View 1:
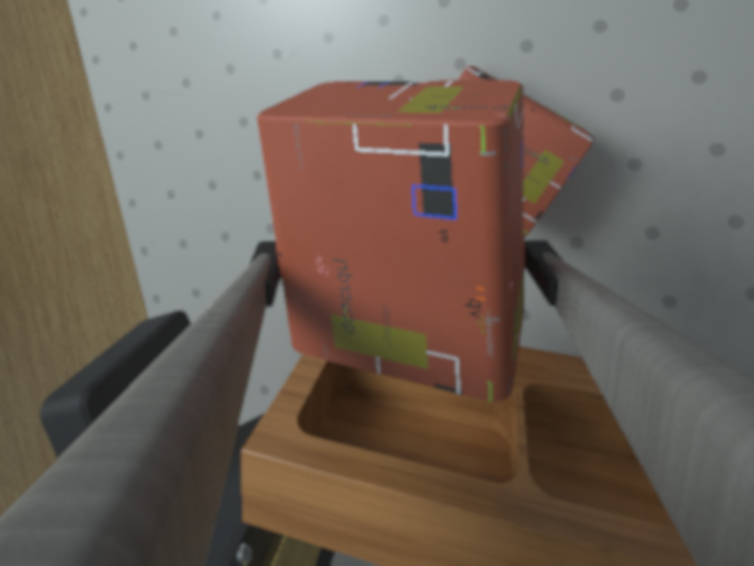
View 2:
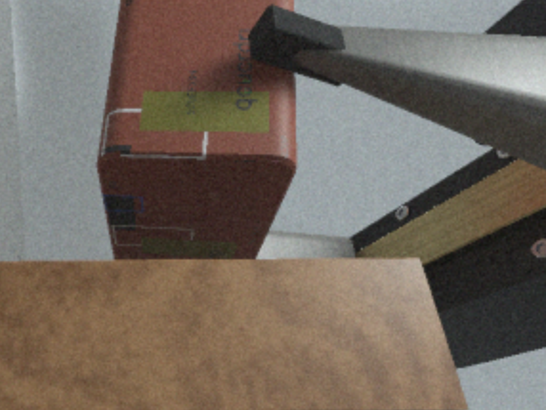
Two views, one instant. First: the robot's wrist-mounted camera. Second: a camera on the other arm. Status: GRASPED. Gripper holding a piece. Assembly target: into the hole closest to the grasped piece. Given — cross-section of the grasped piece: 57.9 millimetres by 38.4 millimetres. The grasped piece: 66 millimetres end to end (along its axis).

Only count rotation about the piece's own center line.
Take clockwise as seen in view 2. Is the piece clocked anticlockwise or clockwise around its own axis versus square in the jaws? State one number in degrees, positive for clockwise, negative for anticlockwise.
-24
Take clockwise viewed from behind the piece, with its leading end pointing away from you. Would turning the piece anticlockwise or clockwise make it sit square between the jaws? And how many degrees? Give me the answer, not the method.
24 deg anticlockwise
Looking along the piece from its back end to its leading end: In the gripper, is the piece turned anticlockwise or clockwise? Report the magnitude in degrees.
24 deg clockwise
